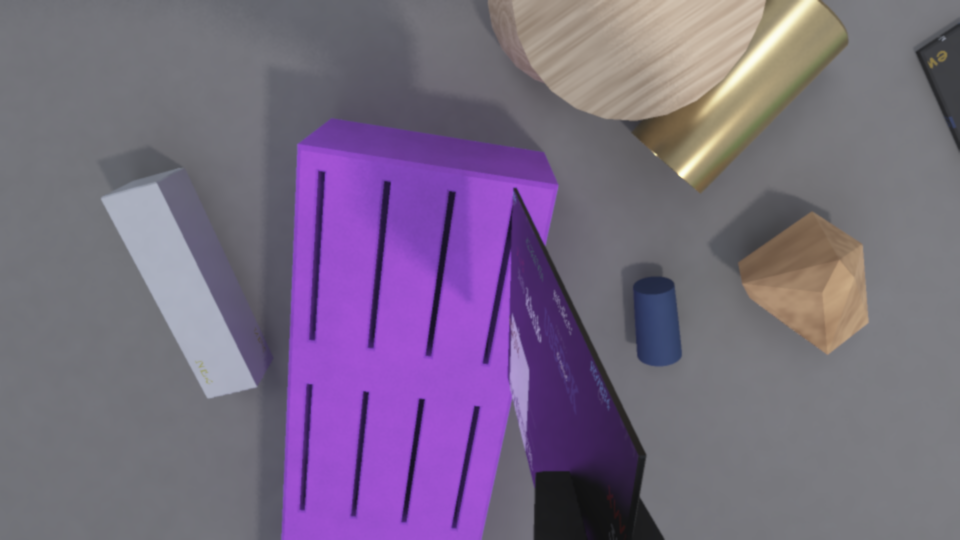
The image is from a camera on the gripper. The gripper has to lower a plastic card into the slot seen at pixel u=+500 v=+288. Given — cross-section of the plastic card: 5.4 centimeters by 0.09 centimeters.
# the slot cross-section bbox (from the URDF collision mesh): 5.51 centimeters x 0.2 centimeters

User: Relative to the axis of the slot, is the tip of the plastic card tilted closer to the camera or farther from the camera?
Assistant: closer
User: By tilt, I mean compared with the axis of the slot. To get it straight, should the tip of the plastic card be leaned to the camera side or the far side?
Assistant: Lean it 4° to the far side.
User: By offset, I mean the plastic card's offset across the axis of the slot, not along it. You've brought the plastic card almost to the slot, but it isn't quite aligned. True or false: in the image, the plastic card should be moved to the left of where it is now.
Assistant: True
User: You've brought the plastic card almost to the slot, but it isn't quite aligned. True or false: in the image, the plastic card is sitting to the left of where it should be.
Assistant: False
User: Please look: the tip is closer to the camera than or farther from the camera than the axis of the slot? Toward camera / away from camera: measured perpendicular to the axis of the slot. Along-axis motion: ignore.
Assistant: closer
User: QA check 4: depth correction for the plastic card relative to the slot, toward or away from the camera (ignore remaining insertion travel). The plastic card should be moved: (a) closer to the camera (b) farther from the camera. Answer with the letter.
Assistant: b
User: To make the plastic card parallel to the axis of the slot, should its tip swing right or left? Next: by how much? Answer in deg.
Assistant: right, 6°
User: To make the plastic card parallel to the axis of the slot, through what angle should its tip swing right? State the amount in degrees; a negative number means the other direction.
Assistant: 6
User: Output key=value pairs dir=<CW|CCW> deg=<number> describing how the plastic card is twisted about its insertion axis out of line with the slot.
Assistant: dir=CCW deg=9
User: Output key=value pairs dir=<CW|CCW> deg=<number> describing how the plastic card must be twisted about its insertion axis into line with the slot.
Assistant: dir=CW deg=9
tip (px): (511, 289)
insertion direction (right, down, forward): [0.00, -0.40, 0.92]
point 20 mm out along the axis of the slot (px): (502, 319)
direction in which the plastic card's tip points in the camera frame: [-0.11, -0.45, 0.89]
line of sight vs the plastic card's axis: 30°
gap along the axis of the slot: 27.8 mm
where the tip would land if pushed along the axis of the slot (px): (507, 248)
